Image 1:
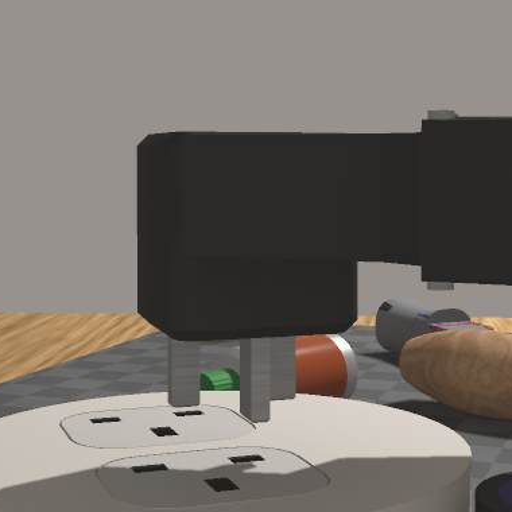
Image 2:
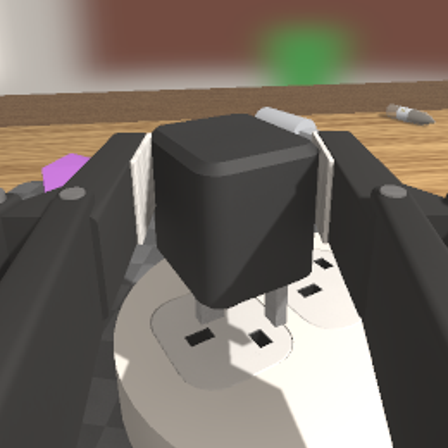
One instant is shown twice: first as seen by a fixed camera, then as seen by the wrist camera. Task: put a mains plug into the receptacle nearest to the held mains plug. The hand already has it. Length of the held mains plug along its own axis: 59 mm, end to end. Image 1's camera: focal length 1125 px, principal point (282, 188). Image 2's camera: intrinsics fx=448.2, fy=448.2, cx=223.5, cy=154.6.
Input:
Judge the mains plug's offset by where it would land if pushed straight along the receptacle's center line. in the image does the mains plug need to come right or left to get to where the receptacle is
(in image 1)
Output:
left
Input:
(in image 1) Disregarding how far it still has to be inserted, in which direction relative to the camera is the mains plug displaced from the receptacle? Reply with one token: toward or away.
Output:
away
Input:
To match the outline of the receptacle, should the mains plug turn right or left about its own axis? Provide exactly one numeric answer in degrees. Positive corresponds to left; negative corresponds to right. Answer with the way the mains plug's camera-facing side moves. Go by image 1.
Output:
-2
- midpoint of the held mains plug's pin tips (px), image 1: (244, 411)
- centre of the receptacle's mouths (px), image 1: (211, 474)
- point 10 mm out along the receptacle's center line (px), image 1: (211, 427)
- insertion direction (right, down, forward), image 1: [0.00, 1.00, 0.03]
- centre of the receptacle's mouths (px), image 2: (219, 328)
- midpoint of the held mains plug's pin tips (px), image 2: (230, 310)
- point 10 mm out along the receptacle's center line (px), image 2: (218, 304)
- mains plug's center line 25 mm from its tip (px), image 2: (230, 242)
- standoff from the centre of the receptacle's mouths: 12.9 mm
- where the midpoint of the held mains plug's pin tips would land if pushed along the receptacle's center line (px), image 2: (231, 342)
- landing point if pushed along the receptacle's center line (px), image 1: (244, 471)
